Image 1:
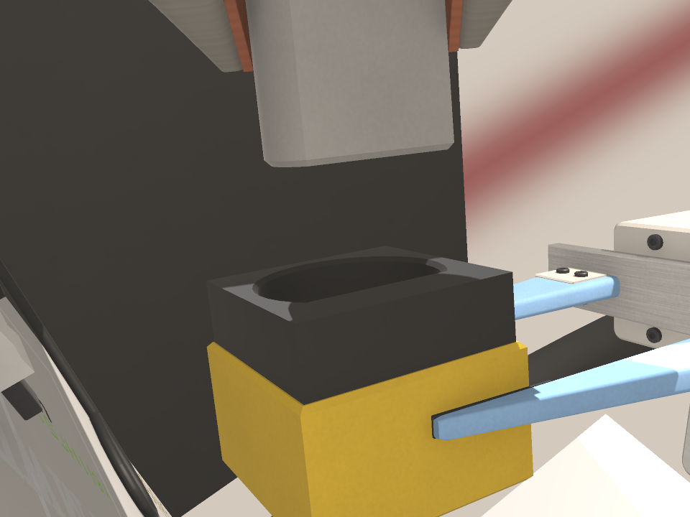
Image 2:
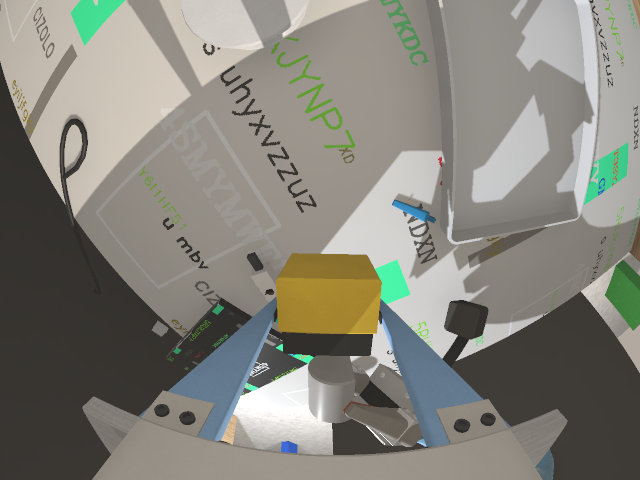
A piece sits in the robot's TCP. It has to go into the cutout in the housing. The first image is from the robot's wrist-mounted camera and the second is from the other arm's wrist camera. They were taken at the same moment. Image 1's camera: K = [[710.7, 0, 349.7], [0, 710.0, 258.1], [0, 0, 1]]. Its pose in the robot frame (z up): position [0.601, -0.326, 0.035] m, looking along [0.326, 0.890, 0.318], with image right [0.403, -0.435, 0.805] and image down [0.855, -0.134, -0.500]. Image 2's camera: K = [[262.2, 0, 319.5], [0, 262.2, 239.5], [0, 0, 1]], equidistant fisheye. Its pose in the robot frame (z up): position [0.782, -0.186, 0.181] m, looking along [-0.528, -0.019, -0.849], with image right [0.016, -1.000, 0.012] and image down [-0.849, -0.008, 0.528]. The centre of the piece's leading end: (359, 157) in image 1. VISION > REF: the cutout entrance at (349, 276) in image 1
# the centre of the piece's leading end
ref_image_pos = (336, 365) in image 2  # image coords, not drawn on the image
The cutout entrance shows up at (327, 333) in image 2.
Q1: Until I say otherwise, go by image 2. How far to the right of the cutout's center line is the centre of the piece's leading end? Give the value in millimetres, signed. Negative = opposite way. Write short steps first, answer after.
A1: Leading end at (336, 365), cutout at (327, 333)
Gap along the axis ≈ 24.8 mm
Pushed straight in, it lands at (337, 334)
Its miss has a component of 10.3 px to the right
Scale that way ≈ 1.63 px/mm
Offset = 10.3 / 1.63 = 6.3 mm
Answer: +6.3

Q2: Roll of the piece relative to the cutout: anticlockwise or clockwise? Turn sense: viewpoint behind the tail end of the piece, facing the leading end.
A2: clockwise

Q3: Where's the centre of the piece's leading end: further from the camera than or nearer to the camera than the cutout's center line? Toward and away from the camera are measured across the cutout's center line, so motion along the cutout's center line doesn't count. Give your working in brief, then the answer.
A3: Image 2: leading end at (336, 365), cutout at (327, 333)
Image 1: leading end at (359, 157), cutout at (349, 276)
Let g be the gap along the axis, d the offset away from image 2's camera, and s the offset to the right in image 2
s ≈ 6.3 mm
In image 2 it looks 21.8 mm out along the axis: 0.85 g - 0.52 d + 0.01 s = 21.8
In image 1 it looks 4.1 mm across the axis (right is positive): -0.87 d + 0.49 s = 4.1
Solving: g = 24.9 mm, d = -1.2 mm
Answer: nearer
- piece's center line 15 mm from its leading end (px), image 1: (352, 78)
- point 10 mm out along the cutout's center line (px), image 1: (345, 229)
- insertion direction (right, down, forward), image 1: [0.09, 0.98, 0.19]
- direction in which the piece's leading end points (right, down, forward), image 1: [0.09, 0.98, 0.19]
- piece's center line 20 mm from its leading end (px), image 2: (335, 387)
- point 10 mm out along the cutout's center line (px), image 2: (327, 346)
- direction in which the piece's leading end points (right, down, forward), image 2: [0.01, -0.98, -0.19]
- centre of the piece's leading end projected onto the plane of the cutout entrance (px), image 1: (370, 279)
